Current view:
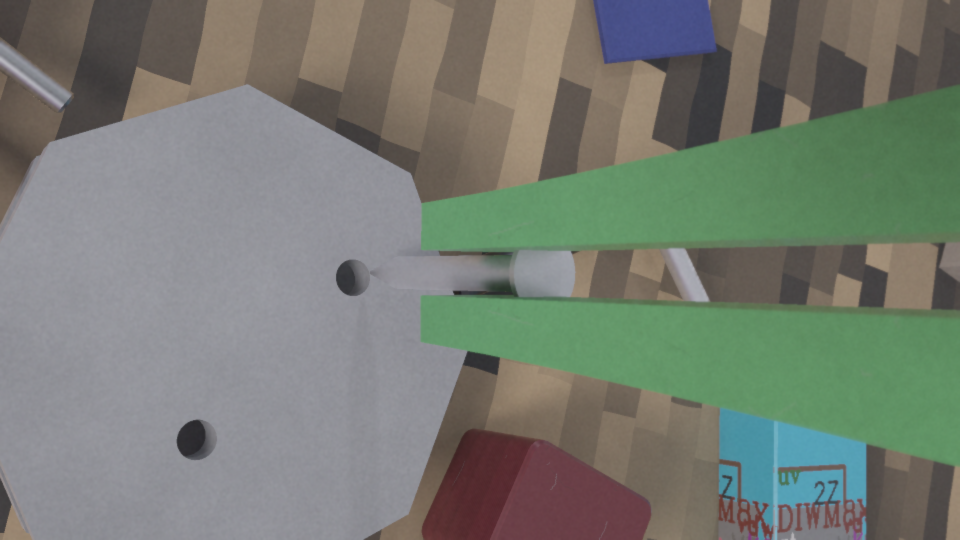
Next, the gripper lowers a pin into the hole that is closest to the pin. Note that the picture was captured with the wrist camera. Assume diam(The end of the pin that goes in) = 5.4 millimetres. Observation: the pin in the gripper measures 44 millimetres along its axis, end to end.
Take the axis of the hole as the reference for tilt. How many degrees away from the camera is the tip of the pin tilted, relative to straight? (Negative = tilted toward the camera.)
-9°

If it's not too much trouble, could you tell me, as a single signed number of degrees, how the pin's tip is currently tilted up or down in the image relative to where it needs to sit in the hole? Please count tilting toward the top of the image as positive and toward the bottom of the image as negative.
+4°

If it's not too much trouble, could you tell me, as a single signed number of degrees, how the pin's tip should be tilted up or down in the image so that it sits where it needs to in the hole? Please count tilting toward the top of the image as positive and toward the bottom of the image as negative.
-4°

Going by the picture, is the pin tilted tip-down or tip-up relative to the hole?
tip-up

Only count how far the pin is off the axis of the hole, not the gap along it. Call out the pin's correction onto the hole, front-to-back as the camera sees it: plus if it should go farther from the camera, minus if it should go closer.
-2 mm

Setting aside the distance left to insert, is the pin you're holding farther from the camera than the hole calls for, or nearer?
Farther
